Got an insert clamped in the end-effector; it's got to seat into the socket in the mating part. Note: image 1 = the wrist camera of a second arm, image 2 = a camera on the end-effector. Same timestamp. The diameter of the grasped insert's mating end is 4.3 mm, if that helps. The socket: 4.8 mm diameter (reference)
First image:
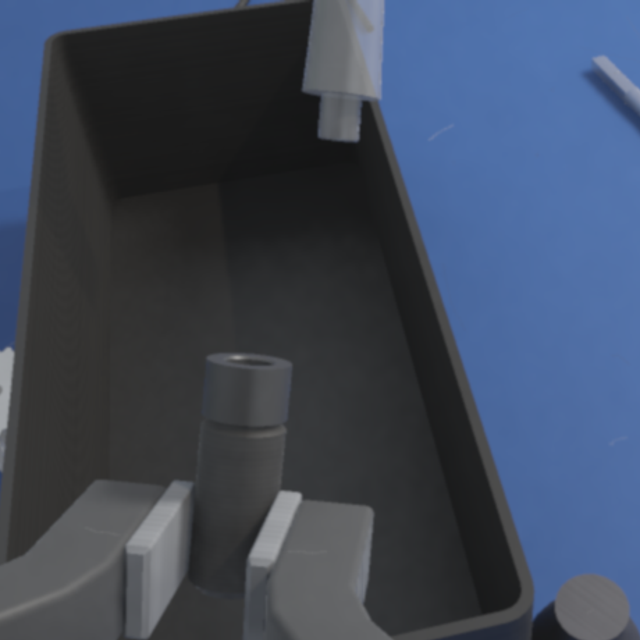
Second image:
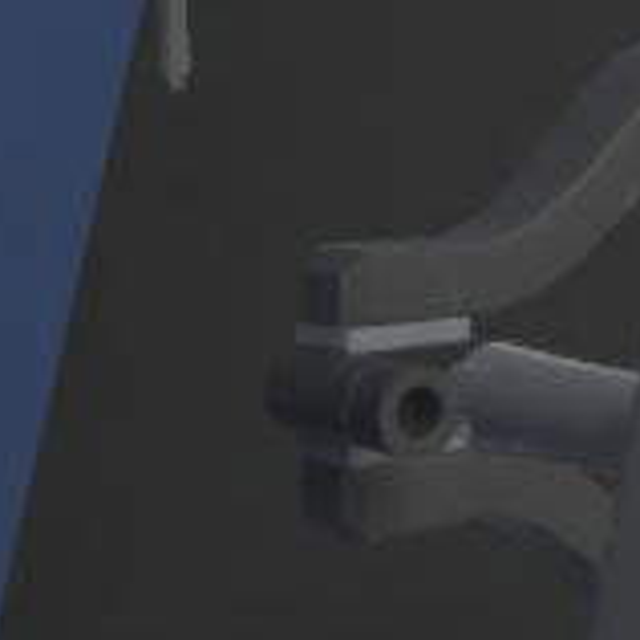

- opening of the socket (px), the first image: (249, 360)
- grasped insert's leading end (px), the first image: (338, 139)
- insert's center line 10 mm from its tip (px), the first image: (345, 45)
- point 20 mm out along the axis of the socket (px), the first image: (268, 161)
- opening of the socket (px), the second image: (420, 413)
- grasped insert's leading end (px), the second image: (460, 391)
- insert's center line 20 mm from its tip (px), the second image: (619, 422)
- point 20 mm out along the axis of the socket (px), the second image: (545, 439)
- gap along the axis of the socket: 23.6 mm
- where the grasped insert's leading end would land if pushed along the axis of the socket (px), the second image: (317, 365)
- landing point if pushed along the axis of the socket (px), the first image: (316, 352)
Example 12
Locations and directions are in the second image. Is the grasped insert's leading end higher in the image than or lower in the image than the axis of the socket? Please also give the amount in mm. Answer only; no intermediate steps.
higher, 2.4 mm
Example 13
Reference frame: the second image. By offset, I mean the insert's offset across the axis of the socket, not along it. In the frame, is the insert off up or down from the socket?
up
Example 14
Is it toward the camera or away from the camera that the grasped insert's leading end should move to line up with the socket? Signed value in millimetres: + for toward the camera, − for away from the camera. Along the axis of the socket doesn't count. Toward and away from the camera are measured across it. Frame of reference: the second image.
-11.3
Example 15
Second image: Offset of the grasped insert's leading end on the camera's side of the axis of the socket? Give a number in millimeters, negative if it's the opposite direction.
11.3
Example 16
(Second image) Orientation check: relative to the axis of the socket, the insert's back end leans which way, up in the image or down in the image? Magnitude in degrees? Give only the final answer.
0°
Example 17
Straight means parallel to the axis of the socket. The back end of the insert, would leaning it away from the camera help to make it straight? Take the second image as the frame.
No
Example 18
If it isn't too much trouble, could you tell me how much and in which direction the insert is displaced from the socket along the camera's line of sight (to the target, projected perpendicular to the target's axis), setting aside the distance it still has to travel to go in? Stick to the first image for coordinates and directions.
9.3 mm away from the camera
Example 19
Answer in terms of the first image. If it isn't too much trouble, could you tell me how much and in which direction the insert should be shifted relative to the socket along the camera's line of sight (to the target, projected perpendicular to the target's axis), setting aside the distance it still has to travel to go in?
9.3 mm toward the camera
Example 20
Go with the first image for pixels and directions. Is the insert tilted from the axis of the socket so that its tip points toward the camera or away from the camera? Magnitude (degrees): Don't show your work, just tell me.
away, 1°
